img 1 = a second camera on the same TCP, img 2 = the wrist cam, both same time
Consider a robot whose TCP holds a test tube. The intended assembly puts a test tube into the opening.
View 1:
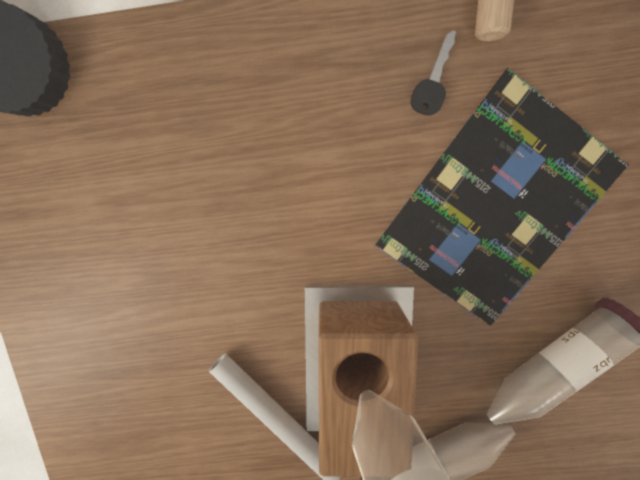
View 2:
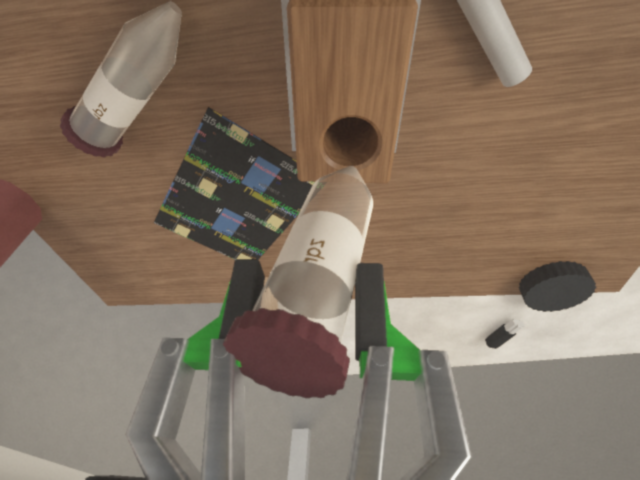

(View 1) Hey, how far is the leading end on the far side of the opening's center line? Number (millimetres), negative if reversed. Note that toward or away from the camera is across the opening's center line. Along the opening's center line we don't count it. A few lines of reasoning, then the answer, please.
View 1: leading end at (366, 396), opening at (362, 379)
View 2: leading end at (350, 172), opening at (350, 145)
Let g be the gap along the axis, d the offset away from view 1's camera, and s the offset to the right in view 1
s ≈ 0.4 mm
In view 1 it looks 7.7 mm out along the axis: 0.54 g + 0.84 d = 7.7
In view 2 it looks 12.8 mm out along the axis: 0.51 g - 0.85 d + 0.12 s = 12.8
Solving: g = 19.4 mm, d = -3.3 mm
Answer: -3.3
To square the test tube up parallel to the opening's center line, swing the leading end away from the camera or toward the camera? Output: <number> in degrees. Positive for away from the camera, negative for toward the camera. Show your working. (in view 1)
Leading end at (366, 396)
30 mm back along its center line: (390, 448)
If it were straight, that would be at (376, 444)
The difference has a component of 7.1 px away from the camera
At about 2.22 px/mm, that's 7.1 / 2.22 = 3.2 mm
Its tail end leans asin(3.2 / 30) = 6° that way, so its leading end points toward the camera
Answer: +6
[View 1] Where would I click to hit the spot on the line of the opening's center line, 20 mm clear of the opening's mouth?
(367, 403)
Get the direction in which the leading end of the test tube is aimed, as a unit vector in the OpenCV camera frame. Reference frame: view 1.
[-0.17, -0.27, 0.95]
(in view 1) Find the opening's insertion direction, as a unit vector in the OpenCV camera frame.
[0.02, -0.20, 0.98]
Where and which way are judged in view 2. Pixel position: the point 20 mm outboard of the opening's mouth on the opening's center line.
(350, 167)
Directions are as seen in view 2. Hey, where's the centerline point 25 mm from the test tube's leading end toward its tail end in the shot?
(340, 201)
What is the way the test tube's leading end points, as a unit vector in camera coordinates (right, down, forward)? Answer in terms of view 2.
[0.25, -0.65, 0.72]
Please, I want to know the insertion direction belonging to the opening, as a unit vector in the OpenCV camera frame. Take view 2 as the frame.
[0.06, -0.72, 0.69]
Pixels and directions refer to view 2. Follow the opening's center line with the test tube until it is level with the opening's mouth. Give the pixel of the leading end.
(350, 150)
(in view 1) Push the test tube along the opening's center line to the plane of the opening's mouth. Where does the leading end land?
(362, 373)
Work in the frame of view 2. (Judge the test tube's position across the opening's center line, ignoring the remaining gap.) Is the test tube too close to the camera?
No.
